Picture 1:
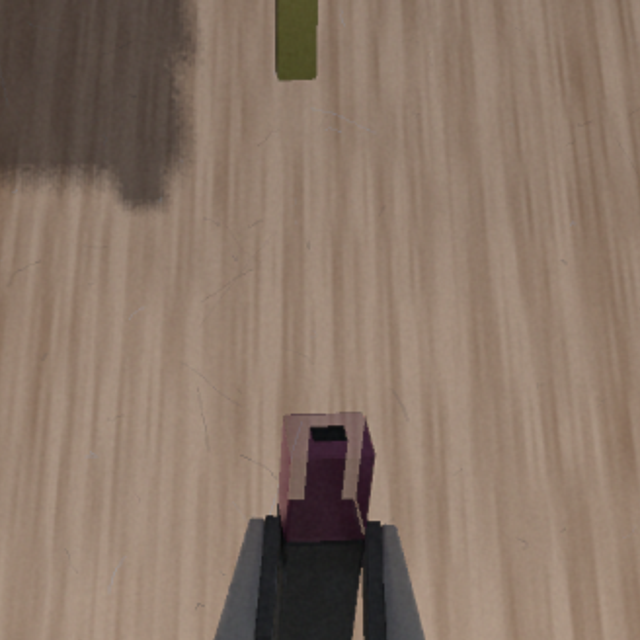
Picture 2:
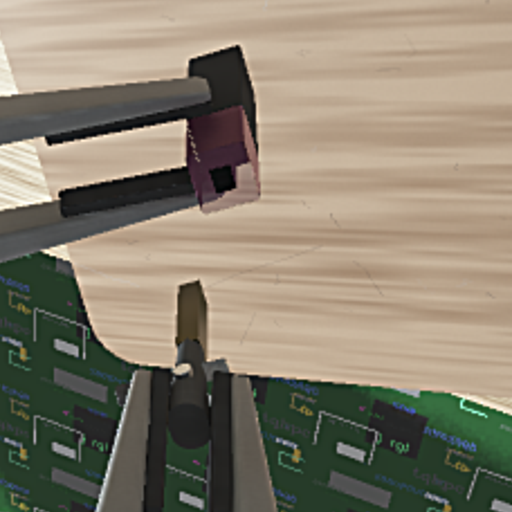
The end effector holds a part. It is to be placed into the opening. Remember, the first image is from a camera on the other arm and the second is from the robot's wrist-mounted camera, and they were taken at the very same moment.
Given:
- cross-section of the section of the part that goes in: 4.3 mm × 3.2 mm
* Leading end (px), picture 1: [295, 75]
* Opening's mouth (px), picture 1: [328, 433]
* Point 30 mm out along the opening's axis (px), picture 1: [347, 234]
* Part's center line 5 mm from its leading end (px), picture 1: [295, 28]
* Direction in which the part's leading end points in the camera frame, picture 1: [0.01, 0.74, 0.67]
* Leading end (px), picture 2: [193, 294]
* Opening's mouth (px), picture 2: [223, 179]
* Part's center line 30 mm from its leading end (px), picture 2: [189, 406]
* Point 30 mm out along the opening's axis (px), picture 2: [224, 265]
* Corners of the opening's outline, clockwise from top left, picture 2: [208, 170], [229, 164], [237, 188], [216, 194]
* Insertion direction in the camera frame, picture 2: [0.07, -0.60, 0.79]
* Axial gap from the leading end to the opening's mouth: 50.3 mm
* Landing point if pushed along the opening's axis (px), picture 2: [196, 142]
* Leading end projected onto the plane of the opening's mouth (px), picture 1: [273, 445]

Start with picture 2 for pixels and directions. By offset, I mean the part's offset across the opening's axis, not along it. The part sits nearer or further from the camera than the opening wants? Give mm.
Nearer, 7.0 mm.

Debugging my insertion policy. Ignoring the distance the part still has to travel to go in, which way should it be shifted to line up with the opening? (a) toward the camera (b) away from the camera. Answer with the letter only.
b

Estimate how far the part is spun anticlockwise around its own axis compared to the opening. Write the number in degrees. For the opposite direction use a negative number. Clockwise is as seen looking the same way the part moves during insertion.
0.0

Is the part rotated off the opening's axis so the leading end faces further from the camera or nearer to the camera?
Further

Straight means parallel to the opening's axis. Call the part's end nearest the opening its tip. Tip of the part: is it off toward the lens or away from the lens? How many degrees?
Away from the lens, 3.0°

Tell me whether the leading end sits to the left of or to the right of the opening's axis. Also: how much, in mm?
Left, 4.7 mm

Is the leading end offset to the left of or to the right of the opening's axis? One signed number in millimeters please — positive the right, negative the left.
-4.7

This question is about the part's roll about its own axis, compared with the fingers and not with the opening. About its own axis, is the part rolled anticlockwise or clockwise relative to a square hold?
Anticlockwise

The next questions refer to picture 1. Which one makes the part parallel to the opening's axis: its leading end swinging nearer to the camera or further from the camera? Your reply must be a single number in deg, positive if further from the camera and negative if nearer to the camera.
0.1
